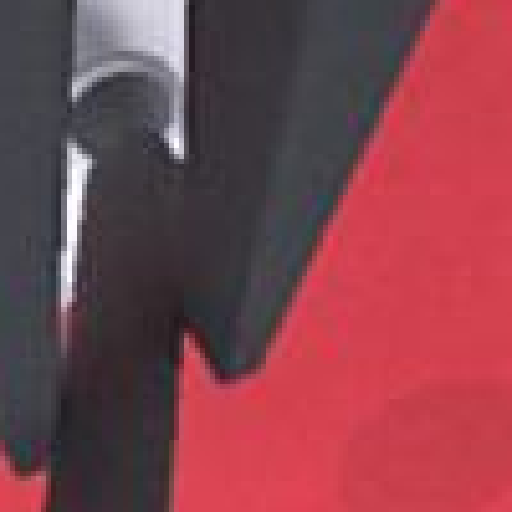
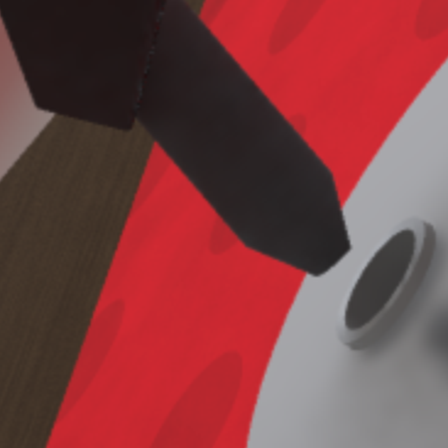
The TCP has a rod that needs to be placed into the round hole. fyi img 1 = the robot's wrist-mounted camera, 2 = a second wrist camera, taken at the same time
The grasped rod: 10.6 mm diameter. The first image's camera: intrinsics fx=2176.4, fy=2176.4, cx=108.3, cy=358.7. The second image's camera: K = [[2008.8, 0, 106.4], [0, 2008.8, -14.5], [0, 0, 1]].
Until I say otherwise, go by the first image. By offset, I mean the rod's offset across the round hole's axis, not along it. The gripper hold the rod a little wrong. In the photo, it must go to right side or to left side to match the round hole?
Left side
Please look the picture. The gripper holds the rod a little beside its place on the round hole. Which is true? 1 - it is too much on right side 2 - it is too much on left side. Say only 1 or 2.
1
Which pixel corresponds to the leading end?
[143, 143]
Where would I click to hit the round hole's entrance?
[120, 117]
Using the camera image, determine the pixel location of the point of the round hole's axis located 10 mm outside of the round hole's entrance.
[146, 178]
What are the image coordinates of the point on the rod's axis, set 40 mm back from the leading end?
[112, 457]
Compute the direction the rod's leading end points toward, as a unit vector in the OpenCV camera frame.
[0.08, -0.72, 0.69]
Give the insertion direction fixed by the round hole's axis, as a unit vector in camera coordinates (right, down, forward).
[-0.24, -0.65, 0.72]
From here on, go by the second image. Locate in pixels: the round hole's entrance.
[379, 279]
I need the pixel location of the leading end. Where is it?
[333, 261]
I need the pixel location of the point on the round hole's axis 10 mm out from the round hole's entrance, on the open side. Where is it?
[292, 221]
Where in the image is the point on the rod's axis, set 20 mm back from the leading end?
[192, 97]
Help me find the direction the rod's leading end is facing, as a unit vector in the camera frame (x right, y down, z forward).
[0.65, 0.76, -0.04]
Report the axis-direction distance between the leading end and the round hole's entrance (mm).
4.7 mm
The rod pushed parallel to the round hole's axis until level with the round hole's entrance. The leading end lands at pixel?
[374, 289]
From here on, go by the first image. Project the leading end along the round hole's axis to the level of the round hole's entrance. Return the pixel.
[131, 115]
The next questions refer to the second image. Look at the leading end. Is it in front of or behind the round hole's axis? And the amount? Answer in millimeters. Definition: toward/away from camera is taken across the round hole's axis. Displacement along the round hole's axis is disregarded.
In front, 0.4 mm
